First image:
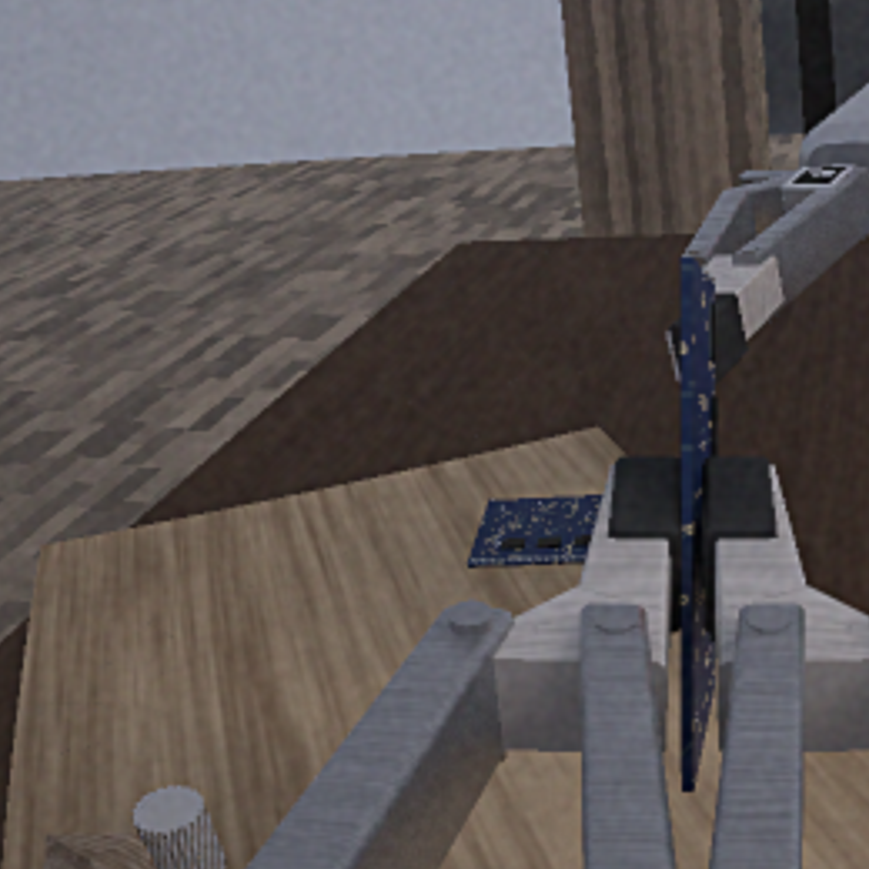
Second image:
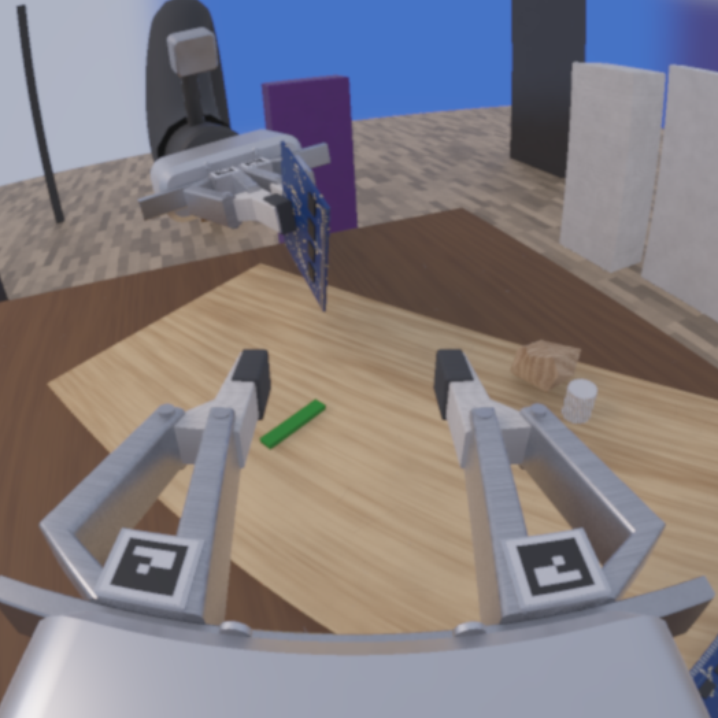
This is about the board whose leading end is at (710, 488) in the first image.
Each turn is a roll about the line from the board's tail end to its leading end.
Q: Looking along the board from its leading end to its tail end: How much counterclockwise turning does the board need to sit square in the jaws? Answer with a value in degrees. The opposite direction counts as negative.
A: 0
